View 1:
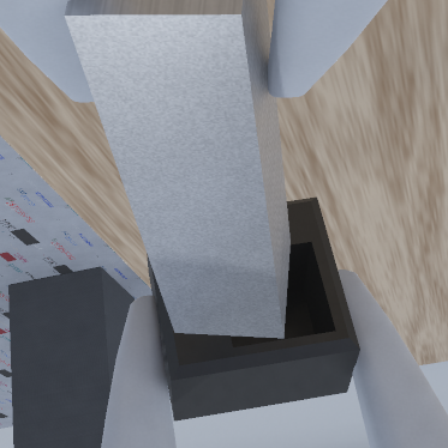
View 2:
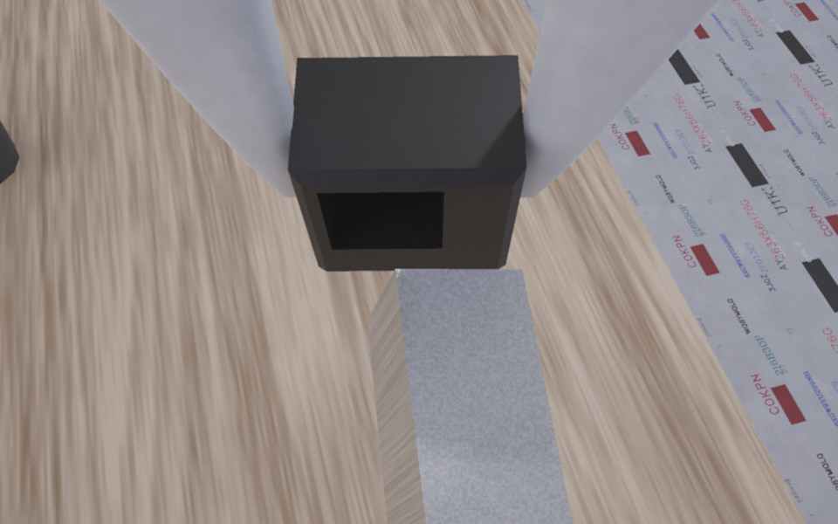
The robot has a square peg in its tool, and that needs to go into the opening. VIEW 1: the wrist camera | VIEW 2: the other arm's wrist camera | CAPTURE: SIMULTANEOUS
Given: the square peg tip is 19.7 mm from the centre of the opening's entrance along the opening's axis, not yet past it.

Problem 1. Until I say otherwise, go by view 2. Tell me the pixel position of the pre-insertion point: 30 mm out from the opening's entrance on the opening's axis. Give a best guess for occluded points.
[381, 357]

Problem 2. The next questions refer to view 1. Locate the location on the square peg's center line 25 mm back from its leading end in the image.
[222, 232]

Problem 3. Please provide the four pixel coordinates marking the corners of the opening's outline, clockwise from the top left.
[213, 256], [311, 241], [336, 330], [232, 347]

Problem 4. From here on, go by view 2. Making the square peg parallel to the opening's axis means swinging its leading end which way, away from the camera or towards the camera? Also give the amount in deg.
0 degrees

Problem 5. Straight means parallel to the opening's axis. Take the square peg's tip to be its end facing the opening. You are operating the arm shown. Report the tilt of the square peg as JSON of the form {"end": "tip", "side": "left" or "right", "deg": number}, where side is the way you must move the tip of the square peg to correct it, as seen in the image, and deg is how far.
{"end": "tip", "side": "right", "deg": 7}

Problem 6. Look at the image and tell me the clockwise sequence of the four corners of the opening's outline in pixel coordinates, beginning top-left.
[316, 193], [444, 191], [442, 248], [331, 249]

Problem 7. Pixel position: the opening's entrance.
[383, 222]

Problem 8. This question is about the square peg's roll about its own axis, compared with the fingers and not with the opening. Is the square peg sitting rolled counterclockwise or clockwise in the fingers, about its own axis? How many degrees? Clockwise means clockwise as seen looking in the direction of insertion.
clockwise, 7 degrees

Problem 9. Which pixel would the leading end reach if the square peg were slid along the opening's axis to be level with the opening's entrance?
[439, 207]

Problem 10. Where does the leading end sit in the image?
[441, 296]

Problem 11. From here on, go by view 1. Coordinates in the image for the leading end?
[233, 286]

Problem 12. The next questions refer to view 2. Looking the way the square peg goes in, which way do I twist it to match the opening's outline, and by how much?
Counterclockwise, 16°

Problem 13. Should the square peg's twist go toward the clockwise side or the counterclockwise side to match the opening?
counterclockwise

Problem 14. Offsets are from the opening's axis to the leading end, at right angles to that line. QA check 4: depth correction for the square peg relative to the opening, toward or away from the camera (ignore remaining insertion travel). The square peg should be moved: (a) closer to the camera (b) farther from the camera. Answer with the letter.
b

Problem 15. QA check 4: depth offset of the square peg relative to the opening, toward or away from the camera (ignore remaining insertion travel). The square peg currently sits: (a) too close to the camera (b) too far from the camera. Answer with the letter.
a

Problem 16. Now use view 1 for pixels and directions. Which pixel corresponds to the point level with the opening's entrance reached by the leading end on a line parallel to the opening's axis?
[231, 323]

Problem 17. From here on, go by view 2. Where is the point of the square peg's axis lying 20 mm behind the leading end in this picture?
[455, 396]

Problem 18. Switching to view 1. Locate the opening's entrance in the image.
[273, 293]

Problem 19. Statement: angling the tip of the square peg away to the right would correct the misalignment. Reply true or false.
false
